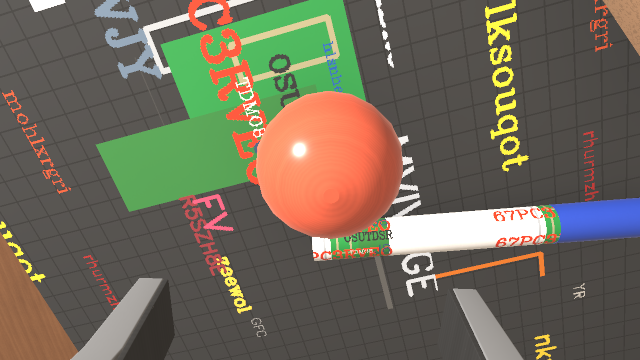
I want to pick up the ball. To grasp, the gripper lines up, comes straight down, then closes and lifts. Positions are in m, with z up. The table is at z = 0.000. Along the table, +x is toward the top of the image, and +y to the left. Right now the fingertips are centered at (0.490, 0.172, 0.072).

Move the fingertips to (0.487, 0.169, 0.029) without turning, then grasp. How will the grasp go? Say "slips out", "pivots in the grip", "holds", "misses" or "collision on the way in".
slips out
